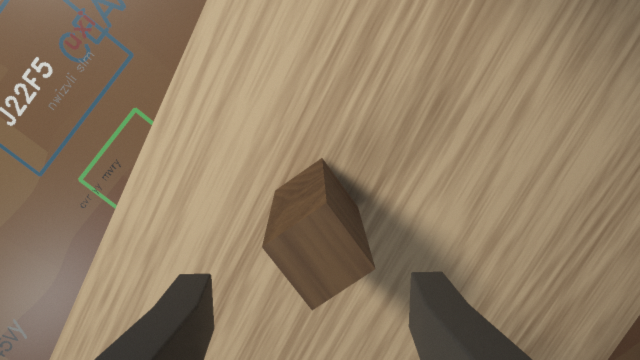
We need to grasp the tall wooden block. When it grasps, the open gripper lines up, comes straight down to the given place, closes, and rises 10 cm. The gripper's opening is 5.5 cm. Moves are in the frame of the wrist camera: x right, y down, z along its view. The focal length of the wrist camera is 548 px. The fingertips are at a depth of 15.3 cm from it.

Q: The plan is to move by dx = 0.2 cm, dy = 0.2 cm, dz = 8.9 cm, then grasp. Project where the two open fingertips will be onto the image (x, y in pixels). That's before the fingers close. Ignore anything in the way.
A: (257, 260) and (381, 259)

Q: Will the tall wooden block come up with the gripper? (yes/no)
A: yes

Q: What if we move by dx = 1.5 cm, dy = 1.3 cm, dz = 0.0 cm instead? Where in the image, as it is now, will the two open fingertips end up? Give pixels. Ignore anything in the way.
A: (267, 349) and (463, 347)

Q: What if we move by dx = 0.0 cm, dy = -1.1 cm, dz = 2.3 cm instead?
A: (226, 251) and (398, 250)
